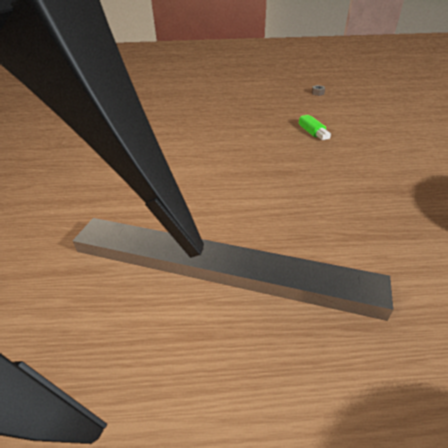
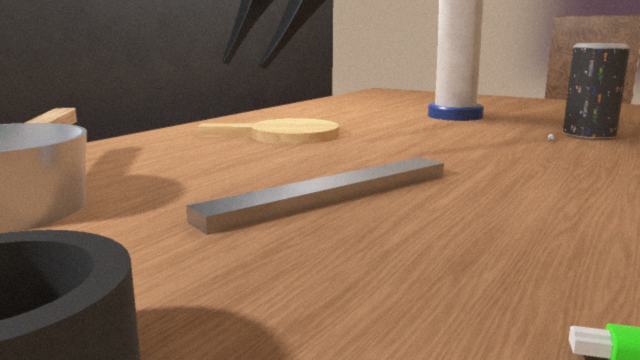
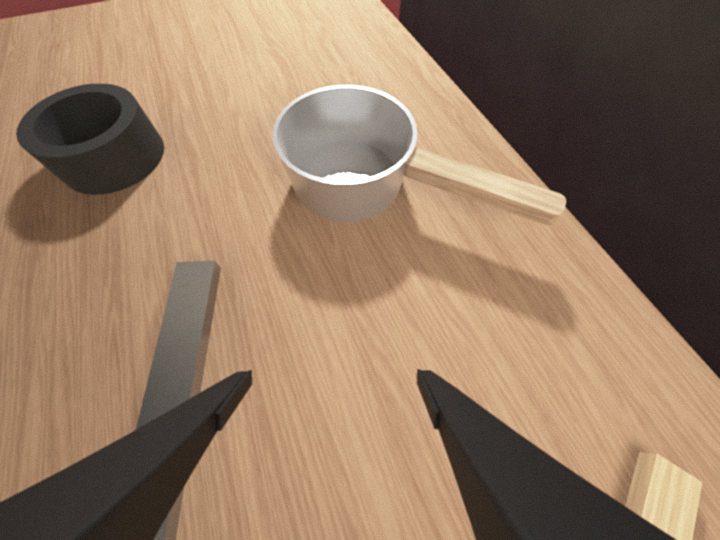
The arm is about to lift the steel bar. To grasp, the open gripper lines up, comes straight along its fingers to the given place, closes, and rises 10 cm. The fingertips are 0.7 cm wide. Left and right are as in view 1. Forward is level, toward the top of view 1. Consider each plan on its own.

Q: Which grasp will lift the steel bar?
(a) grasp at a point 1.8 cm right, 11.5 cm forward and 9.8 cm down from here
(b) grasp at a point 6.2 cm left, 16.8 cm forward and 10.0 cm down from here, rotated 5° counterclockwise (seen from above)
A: (a)

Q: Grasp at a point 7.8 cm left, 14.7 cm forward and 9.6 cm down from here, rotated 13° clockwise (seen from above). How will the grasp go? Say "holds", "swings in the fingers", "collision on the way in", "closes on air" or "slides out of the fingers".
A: swings in the fingers

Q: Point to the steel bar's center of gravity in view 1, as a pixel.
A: (221, 262)

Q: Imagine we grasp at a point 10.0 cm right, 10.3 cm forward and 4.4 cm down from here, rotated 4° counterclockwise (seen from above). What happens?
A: The fingers miss it, and close on air.

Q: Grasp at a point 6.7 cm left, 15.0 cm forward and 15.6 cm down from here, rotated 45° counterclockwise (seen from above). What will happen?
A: A finger hits the table on the way in.

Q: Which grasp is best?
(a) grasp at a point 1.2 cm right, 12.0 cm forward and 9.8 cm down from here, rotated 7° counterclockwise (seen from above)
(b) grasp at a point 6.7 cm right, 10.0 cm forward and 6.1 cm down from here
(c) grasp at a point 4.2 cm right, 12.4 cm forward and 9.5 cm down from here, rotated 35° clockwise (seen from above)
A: (a)
